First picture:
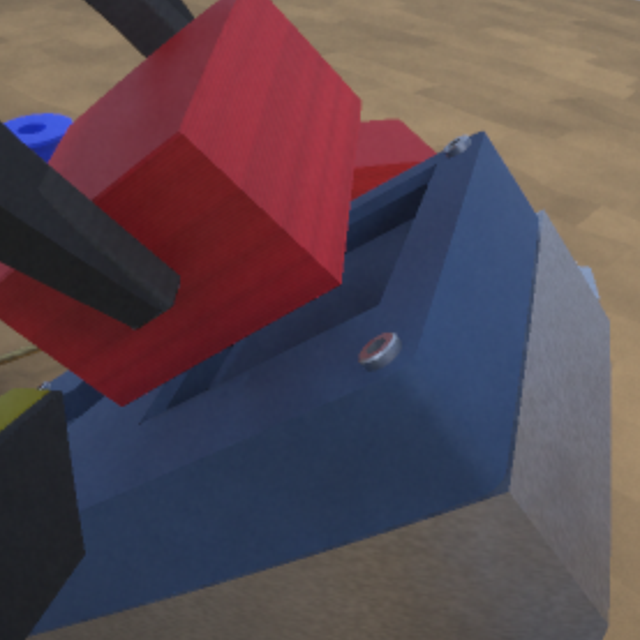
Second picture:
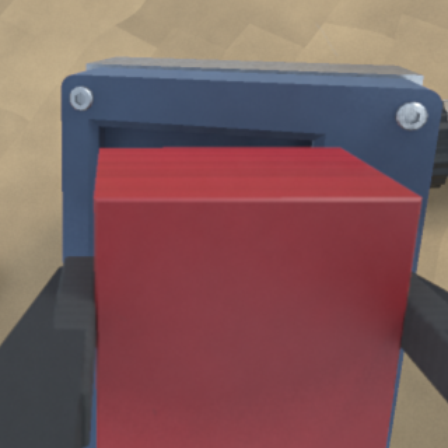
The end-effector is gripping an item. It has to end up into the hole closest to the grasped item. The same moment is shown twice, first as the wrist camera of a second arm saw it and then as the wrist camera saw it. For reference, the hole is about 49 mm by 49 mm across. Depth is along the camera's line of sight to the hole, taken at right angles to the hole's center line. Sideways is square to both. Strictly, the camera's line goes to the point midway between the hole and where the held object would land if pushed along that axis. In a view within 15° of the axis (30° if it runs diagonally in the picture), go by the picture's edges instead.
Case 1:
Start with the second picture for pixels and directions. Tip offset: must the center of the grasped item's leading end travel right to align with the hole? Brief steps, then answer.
Leading end at (214, 257), hole at (194, 236)
Gap along the axis ≈ 12.0 mm
Pushed straight in, it lands at (219, 237)
Its miss has a component of 23.9 px right
Scale that way ≈ 4.35 px/mm
Offset = 23.9 / 4.35 = 5.5 mm
So: No

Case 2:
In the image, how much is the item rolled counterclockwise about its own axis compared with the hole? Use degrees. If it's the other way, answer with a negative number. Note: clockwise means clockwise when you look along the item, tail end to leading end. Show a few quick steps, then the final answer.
Across its leading end, its midline runs from (100, 257) to (328, 257)
Matched to the hole, that would run from (100, 256) to (327, 259)
So it's rolled about 1° counterclockwise
So: 1

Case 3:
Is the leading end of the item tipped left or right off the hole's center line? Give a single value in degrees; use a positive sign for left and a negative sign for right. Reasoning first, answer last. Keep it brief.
Leading end at (214, 257)
30 mm back along its center line: (246, 338)
If it were straight, that would be at (194, 331)
The difference has a component of 51.6 px right
At about 6.43 px/mm, that's 51.6 / 6.43 = 8.0 mm
Its tail end leans asin(8.0 / 30) = 15° that way, so its leading end points left
So: 15

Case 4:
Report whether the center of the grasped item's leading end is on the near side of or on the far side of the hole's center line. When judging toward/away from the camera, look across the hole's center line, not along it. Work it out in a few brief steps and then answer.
The second picture: leading end at (214, 257), hole at (194, 236)
The first picture: leading end at (244, 248), hole at (293, 286)
Let g be the gap along the axis, d the offset away from the second picture's camera, and s the offset to the right in the second picture
s ≈ 5.5 mm
In the second picture it looks 2.7 mm out along the axis: 0.39 g + 0.92 d - 0.05 s = 2.7
In the first picture it looks 10.2 mm out along the axis: 0.97 g + 0.19 d - 0.18 s = 10.2
Solving: g = 11.9 mm, d = -1.8 mm
So: Near side

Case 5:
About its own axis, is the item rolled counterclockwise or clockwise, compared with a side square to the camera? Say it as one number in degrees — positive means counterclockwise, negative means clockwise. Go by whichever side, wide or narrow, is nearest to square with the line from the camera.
-22

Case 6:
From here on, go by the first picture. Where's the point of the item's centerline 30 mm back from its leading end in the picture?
(117, 134)

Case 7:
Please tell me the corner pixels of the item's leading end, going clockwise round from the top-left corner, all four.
(180, 224), (363, 103), (343, 285), (123, 408)

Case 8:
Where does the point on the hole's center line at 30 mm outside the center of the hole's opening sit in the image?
(192, 154)

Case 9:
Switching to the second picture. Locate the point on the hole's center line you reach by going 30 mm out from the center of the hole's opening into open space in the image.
(172, 295)

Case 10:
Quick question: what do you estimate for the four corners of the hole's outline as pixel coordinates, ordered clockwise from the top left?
(96, 127), (314, 142), (294, 346), (95, 313)

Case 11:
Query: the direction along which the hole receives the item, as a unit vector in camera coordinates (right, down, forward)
[0.28, -0.23, 0.93]

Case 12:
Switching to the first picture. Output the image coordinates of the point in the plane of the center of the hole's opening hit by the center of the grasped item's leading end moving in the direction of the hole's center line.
(285, 301)

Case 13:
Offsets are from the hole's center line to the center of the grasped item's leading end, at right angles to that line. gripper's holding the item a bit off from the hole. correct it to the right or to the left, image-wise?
to the right

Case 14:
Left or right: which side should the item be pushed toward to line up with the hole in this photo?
right
